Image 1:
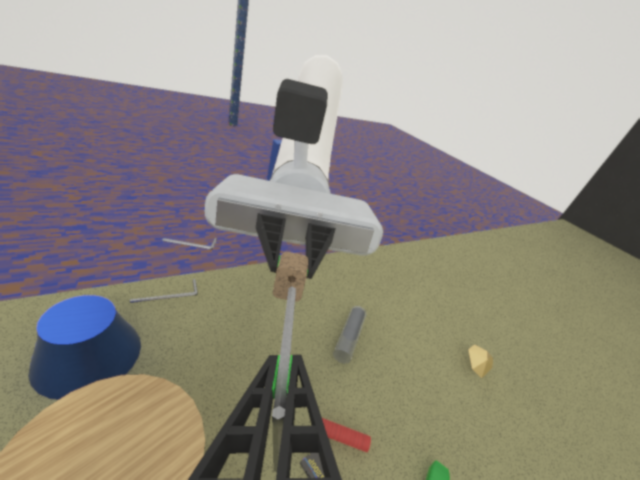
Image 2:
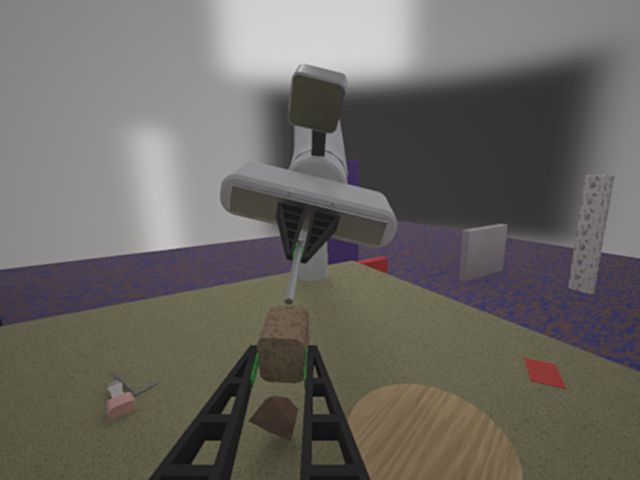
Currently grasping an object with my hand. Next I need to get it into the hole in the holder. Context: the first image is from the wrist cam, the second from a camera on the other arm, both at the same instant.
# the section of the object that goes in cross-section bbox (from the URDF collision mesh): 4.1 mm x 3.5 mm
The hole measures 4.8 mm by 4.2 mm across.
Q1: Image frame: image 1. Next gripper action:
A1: Tilt the object's tail end 2° to the left, pivoting on its leading end. Roll it 10° clockwise, as seen from its tail end. Move the object 1 mm to the left and 1 mm away from the viewer. Then slide it straight in.
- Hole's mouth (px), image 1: (291, 279)
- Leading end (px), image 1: (292, 289)
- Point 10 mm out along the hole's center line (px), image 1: (289, 289)
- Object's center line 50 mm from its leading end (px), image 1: (283, 369)
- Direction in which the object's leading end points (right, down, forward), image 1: [-0.03, -0.40, 0.92]
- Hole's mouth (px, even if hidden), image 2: (287, 319)
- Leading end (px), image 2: (288, 301)
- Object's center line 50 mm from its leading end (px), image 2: (298, 253)
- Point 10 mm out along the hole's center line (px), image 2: (291, 304)
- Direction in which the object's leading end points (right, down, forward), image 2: [-0.02, 0.38, -0.93]
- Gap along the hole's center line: 11 mm
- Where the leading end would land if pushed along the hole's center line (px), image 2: (284, 316)
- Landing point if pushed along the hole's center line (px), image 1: (294, 278)
